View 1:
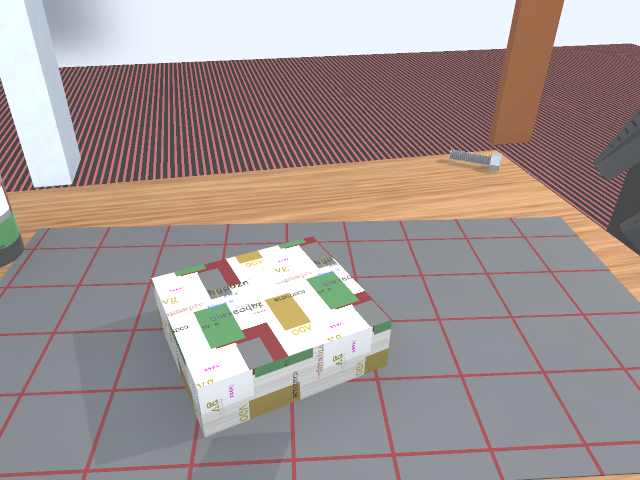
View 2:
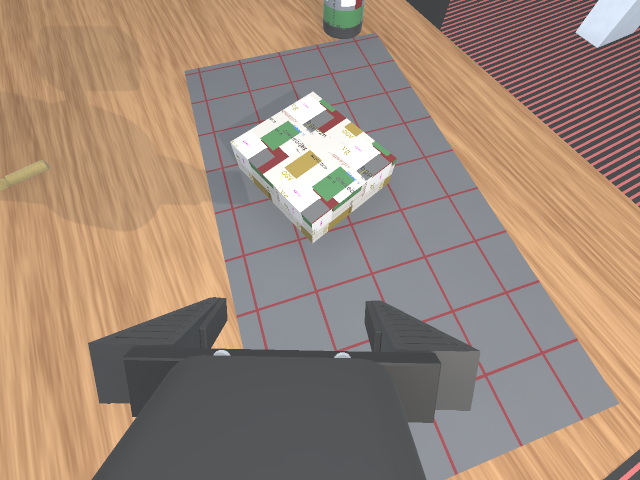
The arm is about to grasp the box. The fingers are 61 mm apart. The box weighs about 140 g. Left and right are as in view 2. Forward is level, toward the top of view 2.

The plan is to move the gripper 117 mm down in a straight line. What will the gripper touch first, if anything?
Nothing
